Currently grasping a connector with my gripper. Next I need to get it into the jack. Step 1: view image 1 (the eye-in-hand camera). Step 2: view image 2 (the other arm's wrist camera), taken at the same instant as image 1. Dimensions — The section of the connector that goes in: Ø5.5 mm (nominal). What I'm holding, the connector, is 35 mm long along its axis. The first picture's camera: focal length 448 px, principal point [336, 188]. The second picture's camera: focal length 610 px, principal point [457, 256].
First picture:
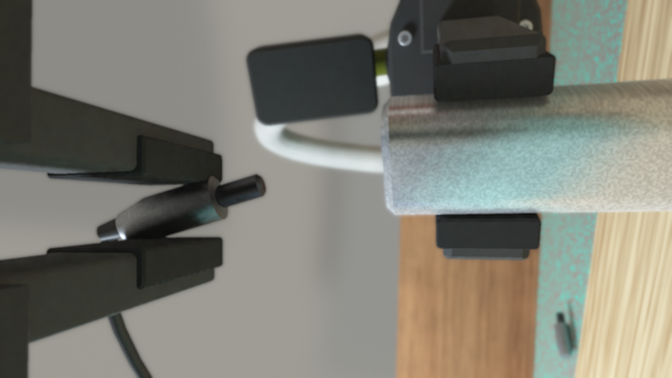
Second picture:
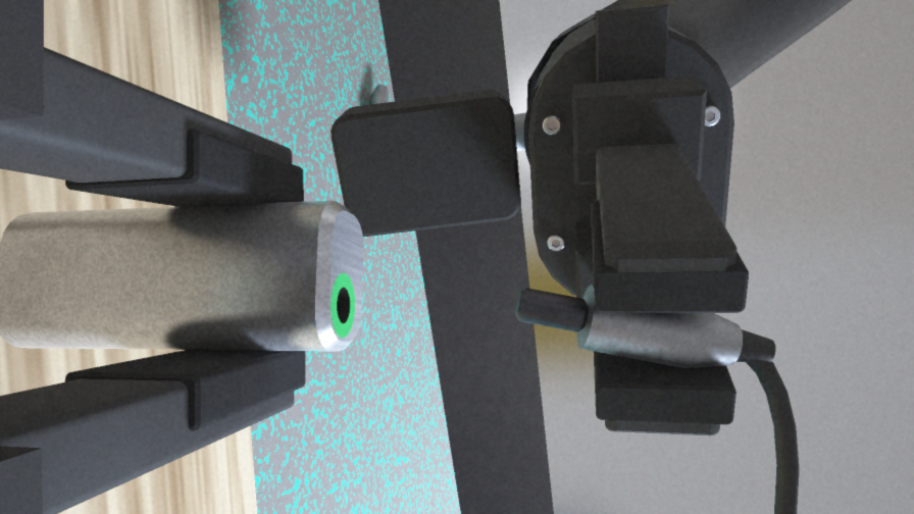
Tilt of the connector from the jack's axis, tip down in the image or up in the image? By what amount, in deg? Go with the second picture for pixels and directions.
11.0 degrees up
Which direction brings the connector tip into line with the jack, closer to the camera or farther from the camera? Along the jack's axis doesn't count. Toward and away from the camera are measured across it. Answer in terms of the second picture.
closer
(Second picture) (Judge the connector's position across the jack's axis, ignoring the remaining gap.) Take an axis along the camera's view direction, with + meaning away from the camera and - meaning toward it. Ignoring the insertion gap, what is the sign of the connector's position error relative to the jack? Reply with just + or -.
+
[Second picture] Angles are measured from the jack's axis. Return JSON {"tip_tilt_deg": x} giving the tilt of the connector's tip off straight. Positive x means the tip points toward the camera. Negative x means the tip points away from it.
{"tip_tilt_deg": 11.7}
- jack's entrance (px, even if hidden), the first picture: [387, 173]
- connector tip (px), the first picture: [263, 184]
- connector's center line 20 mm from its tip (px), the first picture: [182, 208]
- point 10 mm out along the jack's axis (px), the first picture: [343, 175]
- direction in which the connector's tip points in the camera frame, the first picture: [0.95, -0.28, -0.10]
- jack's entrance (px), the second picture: [343, 305]
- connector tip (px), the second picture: [518, 303]
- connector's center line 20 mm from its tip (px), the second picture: [640, 326]
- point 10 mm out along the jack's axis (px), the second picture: [402, 305]
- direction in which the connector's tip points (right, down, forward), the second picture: [-0.98, -0.19, 0.01]
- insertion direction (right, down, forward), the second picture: [-0.98, 0.02, 0.19]
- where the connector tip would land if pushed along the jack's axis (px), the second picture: [351, 304]
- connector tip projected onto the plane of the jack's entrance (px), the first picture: [386, 180]
